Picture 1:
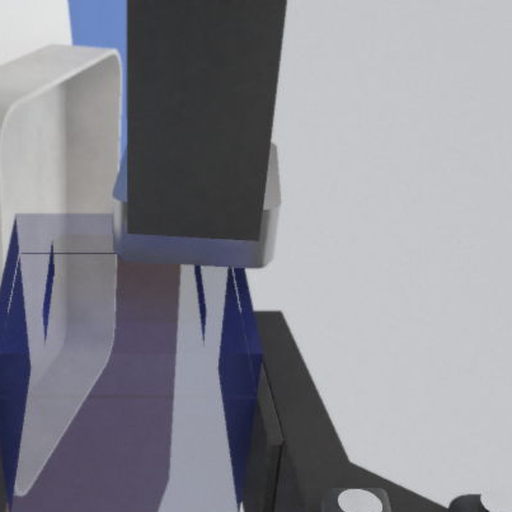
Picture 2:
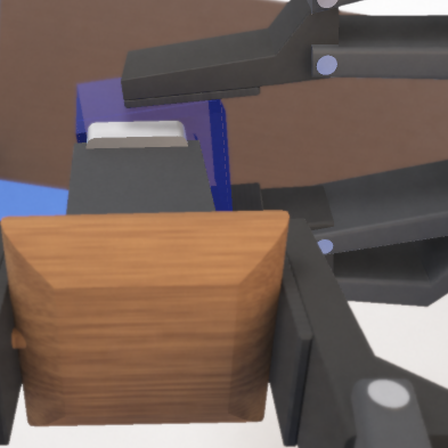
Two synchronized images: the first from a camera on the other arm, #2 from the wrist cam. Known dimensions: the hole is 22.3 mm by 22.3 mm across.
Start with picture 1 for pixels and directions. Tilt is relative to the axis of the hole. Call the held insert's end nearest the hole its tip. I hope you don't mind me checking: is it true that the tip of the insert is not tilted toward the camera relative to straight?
No
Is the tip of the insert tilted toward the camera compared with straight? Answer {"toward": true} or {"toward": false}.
{"toward": true}
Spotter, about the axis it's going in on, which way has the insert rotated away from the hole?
Clockwise
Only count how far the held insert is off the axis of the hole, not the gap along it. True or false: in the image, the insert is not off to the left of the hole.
True
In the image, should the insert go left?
Yes
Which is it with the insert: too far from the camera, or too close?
Too far from the camera, 5.1 mm.
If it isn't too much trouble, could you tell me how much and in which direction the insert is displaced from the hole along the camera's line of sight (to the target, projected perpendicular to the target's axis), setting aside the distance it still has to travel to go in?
5.1 mm away from the camera
